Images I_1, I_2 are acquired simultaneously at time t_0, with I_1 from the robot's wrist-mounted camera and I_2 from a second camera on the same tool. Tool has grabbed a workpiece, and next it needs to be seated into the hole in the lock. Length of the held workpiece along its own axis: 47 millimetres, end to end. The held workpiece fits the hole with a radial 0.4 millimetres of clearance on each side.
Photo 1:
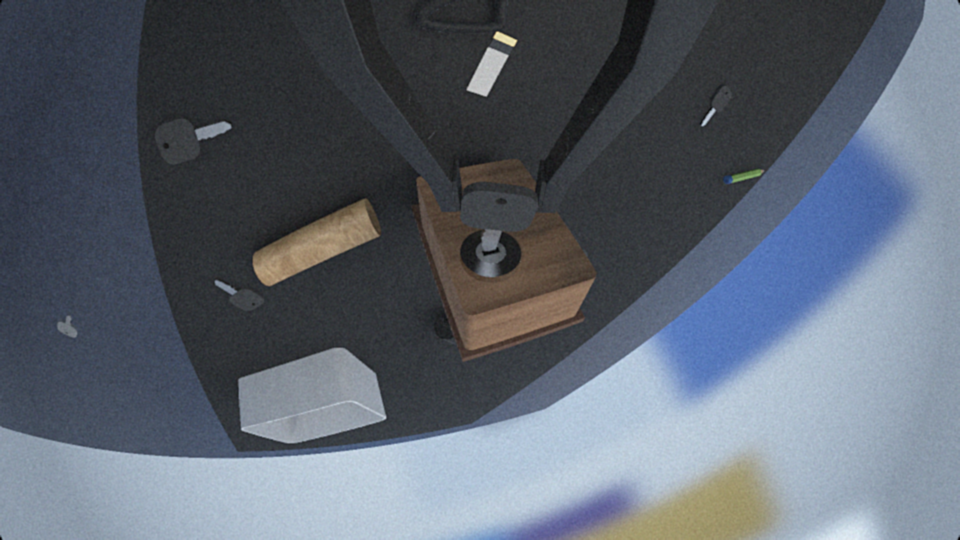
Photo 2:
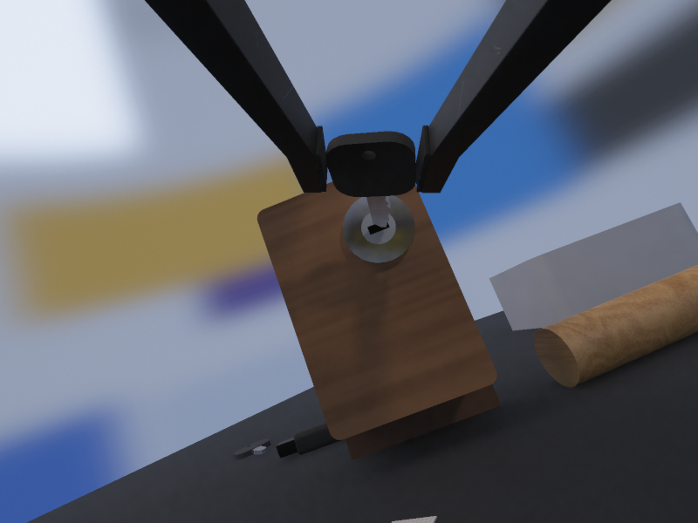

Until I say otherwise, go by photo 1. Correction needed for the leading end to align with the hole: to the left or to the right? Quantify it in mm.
right, 2.0 mm
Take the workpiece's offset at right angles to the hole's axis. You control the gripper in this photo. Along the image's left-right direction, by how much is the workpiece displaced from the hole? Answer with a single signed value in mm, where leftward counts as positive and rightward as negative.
+2.0 mm
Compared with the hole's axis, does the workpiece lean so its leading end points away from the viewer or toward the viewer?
away
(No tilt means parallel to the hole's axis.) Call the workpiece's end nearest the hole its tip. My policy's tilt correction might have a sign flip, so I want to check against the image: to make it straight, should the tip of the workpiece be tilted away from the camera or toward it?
The tip should be tilted toward the camera.
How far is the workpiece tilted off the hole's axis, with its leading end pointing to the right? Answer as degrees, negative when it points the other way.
-5
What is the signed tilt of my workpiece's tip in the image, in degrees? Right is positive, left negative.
-5°
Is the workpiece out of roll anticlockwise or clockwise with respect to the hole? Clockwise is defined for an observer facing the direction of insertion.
clockwise
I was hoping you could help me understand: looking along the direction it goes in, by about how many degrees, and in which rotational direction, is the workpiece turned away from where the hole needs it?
22° clockwise
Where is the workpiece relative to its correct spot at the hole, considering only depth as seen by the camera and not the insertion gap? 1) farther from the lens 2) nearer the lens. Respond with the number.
2
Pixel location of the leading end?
(486, 248)
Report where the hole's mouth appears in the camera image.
(490, 251)
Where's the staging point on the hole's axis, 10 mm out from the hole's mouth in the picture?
(492, 236)
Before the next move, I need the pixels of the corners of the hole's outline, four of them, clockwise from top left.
(481, 250), (497, 246), (500, 252), (483, 256)
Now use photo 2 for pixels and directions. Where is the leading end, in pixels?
(383, 223)
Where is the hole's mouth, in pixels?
(378, 227)
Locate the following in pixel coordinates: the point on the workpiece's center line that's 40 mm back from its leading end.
(369, 154)
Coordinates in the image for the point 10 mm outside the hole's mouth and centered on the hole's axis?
(377, 220)
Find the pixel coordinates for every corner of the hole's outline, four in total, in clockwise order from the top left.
(367, 227), (386, 219), (389, 227), (370, 235)
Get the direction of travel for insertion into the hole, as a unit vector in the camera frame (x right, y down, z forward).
[0.11, 0.16, 0.98]
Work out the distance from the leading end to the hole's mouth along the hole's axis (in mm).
2.9 mm
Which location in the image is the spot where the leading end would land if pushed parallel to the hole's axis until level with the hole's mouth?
(383, 225)
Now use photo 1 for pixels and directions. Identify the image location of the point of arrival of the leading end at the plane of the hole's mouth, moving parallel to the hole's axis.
(486, 252)
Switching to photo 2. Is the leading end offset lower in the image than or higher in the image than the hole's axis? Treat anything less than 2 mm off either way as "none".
none
